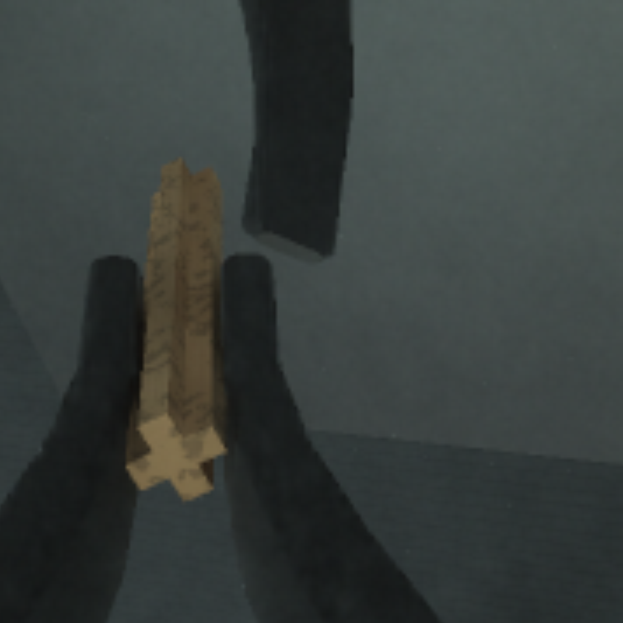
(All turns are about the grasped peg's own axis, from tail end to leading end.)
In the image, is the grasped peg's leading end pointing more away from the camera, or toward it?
away
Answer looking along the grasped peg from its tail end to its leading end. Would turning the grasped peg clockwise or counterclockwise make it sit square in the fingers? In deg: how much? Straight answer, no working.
27 degrees clockwise
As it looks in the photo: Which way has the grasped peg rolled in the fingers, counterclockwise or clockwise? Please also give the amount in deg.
27 degrees counterclockwise
